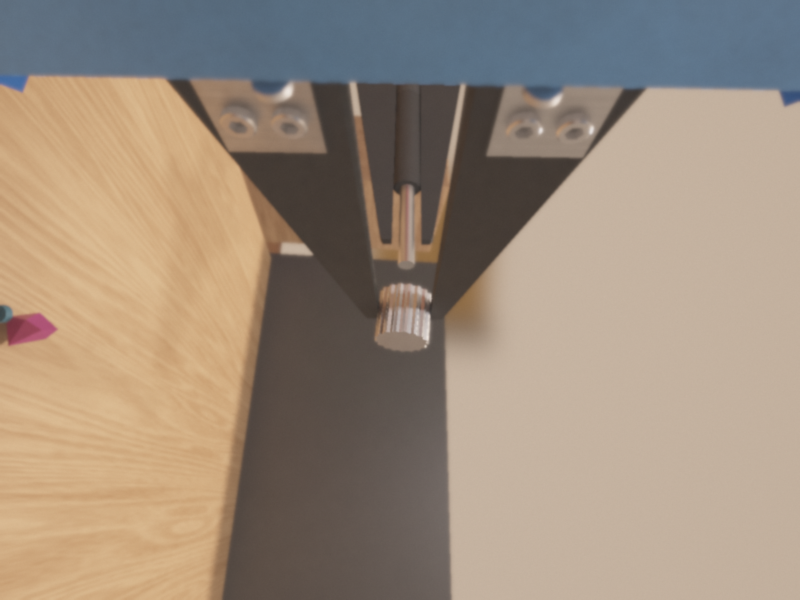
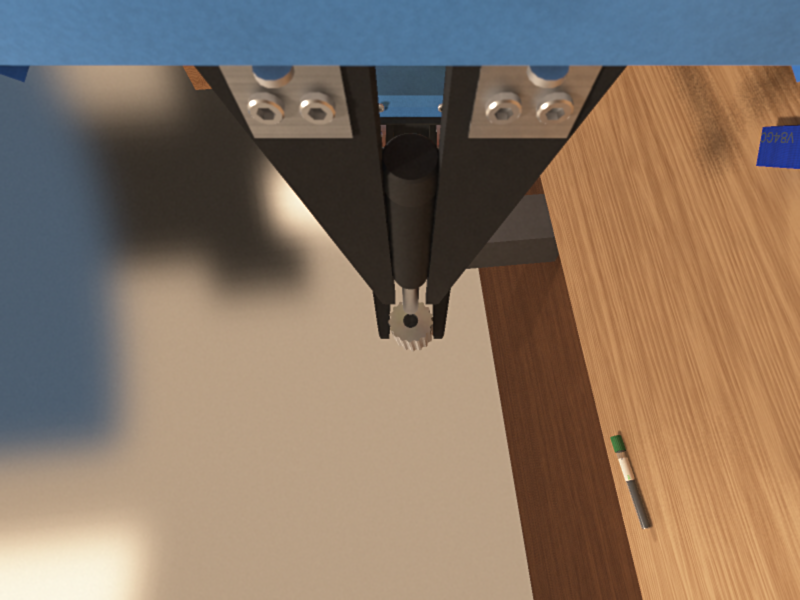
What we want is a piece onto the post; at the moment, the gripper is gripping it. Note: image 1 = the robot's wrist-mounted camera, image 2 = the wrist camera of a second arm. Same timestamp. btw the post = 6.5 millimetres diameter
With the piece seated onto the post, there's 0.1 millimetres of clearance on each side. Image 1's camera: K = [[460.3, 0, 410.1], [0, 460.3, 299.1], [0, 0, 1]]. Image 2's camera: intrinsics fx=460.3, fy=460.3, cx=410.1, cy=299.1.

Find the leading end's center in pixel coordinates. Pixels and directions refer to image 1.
(405, 296)
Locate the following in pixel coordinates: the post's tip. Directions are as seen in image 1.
(406, 265)
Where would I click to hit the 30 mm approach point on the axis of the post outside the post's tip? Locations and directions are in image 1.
(405, 334)
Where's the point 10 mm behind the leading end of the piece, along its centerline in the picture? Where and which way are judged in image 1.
(403, 319)
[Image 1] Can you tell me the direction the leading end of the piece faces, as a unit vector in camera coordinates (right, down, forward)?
[0.08, -0.89, 0.45]
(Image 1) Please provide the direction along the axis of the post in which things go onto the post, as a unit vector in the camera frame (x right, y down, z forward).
[0.01, -0.89, 0.45]
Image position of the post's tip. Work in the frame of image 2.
(410, 306)
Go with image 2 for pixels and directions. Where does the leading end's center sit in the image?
(410, 320)
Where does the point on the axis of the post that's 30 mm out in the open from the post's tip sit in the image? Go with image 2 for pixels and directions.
(410, 325)
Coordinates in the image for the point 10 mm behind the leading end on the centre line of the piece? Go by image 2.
(412, 326)
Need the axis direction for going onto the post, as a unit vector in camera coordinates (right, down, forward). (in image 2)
[0.00, -0.31, -0.95]
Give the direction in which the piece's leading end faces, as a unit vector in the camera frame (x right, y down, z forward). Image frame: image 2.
[-0.08, -0.31, -0.95]
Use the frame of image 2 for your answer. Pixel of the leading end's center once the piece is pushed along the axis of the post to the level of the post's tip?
(410, 312)
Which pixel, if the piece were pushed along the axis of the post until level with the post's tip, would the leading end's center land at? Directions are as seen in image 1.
(406, 268)
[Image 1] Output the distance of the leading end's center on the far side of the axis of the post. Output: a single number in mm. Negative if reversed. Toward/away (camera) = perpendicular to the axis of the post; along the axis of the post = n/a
2.4
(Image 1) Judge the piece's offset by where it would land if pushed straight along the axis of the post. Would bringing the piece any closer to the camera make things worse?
No
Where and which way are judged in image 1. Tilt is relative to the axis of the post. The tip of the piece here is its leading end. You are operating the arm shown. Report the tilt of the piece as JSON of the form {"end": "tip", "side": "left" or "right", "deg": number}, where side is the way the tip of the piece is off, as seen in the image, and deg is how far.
{"end": "tip", "side": "right", "deg": 4}
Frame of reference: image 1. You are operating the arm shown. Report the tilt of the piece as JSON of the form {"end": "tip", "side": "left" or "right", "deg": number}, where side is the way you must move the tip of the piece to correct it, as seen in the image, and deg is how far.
{"end": "tip", "side": "left", "deg": 4}
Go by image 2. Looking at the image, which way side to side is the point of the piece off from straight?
Left
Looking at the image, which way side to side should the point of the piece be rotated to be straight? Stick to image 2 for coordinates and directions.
Right
